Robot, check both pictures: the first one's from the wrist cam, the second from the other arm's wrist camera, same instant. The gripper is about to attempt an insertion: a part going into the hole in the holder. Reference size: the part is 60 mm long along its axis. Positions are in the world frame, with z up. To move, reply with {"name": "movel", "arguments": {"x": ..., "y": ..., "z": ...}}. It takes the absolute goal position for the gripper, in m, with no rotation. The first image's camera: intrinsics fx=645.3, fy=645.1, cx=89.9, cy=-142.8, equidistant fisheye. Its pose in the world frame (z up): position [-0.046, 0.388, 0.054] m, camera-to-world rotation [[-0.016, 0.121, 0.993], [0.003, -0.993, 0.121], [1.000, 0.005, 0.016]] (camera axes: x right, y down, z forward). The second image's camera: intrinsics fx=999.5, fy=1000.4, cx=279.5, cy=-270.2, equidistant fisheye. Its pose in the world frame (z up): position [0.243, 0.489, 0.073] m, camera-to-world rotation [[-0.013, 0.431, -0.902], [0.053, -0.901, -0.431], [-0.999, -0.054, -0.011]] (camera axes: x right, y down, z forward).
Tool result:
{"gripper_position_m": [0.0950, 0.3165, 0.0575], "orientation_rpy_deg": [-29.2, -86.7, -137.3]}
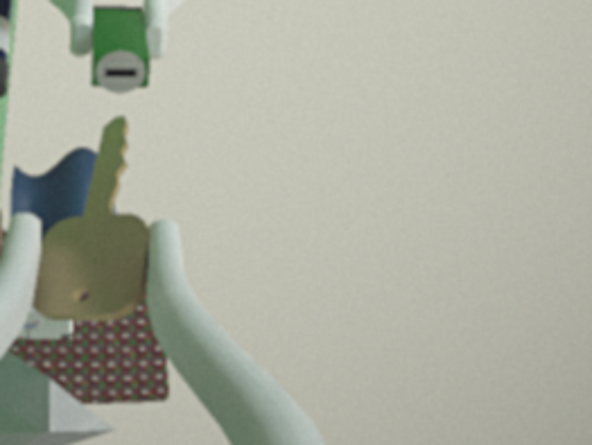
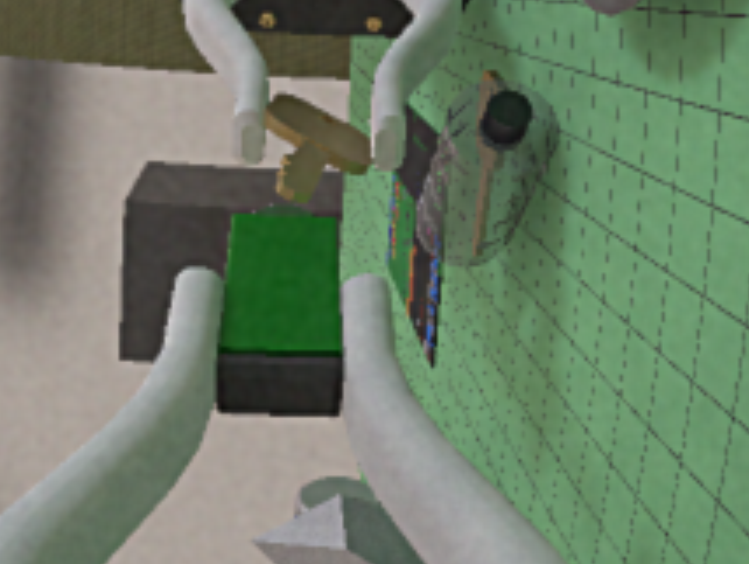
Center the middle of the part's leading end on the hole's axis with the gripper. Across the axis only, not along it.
{"name": "movel", "arguments": {"x": 0.0939, "y": 0.3197, "z": 0.0579}}
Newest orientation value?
[-29.2, -86.7, -137.3]
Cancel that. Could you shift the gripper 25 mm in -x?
{"name": "movel", "arguments": {"x": 0.0700, "y": 0.3165, "z": 0.0575}}
